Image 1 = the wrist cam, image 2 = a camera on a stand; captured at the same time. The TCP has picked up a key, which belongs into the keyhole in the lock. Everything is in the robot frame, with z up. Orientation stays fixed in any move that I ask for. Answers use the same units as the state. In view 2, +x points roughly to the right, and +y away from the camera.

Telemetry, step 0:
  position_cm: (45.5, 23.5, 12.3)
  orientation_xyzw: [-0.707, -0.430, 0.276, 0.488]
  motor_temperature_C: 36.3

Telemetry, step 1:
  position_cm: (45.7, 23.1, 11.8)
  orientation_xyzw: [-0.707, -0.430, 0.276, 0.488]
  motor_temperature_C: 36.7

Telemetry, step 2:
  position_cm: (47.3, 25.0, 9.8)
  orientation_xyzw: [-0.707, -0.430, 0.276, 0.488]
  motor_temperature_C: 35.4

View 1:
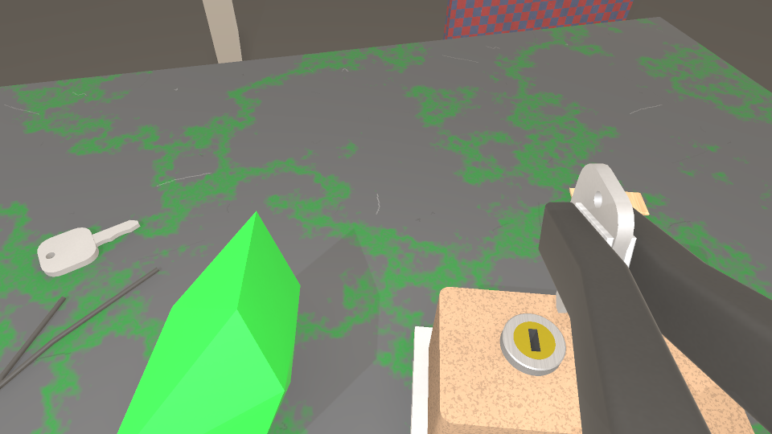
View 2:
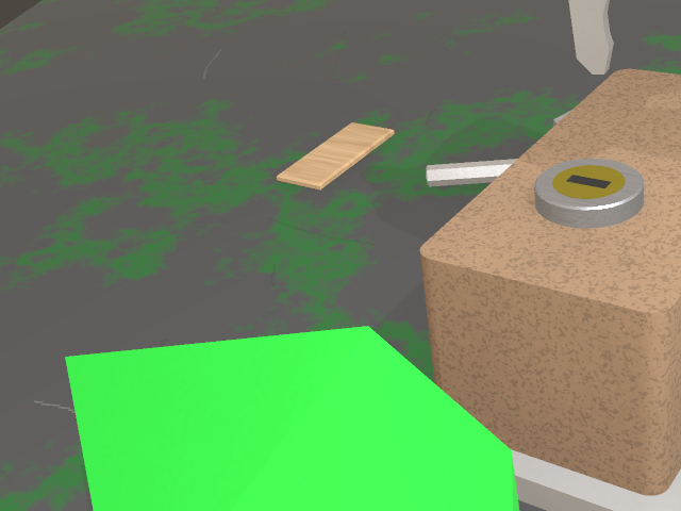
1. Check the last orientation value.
[-0.707, -0.430, 0.276, 0.488]
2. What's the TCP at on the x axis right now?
47.3 cm
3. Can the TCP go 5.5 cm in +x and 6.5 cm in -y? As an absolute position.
(52.8, 18.5, 9.8)
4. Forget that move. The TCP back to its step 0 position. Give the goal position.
(45.5, 23.5, 12.3)
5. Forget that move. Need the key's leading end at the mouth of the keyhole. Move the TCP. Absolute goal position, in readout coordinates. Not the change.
(47.0, 25.0, 7.6)
